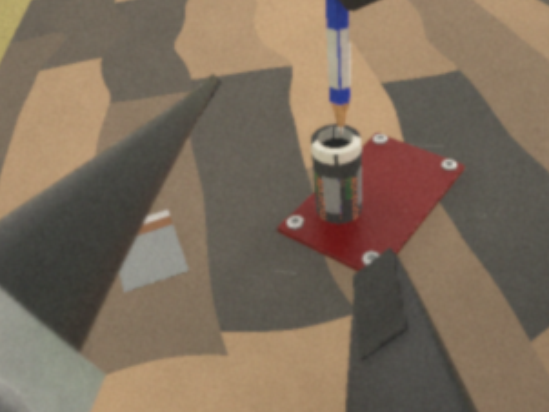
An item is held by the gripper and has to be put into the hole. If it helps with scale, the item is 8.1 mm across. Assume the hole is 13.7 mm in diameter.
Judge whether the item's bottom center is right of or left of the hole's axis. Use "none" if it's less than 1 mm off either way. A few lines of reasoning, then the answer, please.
Bottom at x=341, y=134, hole at x=335, y=137
Gap along the axis ≈ 6.6 mm
Pushed straight in, it lands at x=341, y=148
Its miss has a component of 5.5 px right
Scale that way ≈ 2.68 px/mm
Offset = 5.5 / 2.68 = 2.1 mm
So: right
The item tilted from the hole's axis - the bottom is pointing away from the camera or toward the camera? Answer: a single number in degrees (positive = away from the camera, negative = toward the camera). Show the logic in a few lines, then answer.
If it were straight, the item would be seen about 54° from end-on
It's seen about 54° from end-on
Its upper end leans 54 - 54 = 0°
So: 0
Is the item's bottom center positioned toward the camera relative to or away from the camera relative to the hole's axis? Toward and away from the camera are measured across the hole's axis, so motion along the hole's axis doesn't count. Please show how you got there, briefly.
Bottom at x=341, y=134, hole at x=335, y=137
Gap along the axis ≈ 6.6 mm
Pushed straight in, it lands at x=341, y=148
Its miss has a component of 10.9 px toward the camera
Scale that way ≈ 1.62 px/mm
Offset = 10.9 / 1.62 = 6.7 mm
So: toward
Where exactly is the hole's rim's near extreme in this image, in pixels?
x=336, y=148
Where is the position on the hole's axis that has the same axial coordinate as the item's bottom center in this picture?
x=335, y=123
